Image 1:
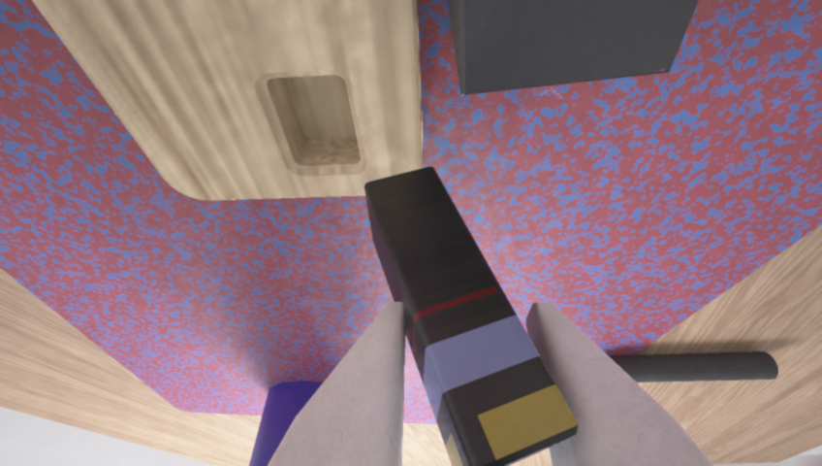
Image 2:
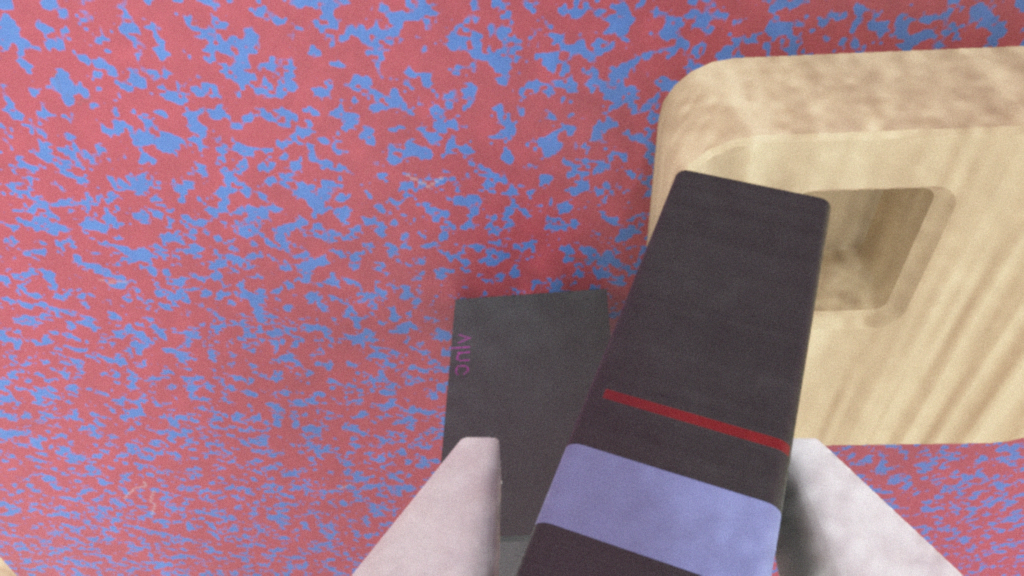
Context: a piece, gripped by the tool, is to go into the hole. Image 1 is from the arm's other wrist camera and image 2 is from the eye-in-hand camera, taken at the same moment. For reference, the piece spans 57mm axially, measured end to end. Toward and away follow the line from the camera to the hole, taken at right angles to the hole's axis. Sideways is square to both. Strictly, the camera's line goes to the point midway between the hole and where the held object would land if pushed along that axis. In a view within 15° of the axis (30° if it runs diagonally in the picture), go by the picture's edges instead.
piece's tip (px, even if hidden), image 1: (400, 205)
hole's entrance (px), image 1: (316, 129)
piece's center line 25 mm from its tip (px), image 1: (438, 291)
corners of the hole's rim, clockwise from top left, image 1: (261, 82), (342, 78), (361, 168), (294, 170)
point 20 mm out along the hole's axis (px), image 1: (297, 185)
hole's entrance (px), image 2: (847, 265)
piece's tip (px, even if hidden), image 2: (734, 258)
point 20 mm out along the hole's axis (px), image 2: (891, 384)
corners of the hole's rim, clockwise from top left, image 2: (800, 202), (943, 197), (888, 319), (766, 322)
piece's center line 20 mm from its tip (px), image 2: (699, 384)
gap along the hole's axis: 12.0 mm
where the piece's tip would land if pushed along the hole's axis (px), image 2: (718, 190)
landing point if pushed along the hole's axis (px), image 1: (402, 174)
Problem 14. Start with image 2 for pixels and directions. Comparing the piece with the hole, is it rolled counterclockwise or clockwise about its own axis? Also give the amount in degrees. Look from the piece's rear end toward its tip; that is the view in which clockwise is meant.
2° clockwise
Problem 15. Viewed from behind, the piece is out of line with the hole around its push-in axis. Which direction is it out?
Clockwise
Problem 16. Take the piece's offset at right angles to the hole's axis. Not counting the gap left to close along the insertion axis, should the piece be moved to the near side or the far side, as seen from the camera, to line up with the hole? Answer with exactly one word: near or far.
far
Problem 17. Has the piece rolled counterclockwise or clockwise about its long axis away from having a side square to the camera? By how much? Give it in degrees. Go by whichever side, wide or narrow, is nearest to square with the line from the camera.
1° counterclockwise
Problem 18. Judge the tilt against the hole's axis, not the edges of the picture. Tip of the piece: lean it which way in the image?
Left
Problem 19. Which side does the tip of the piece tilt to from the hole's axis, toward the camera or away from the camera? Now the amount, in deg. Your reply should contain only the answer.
12° away
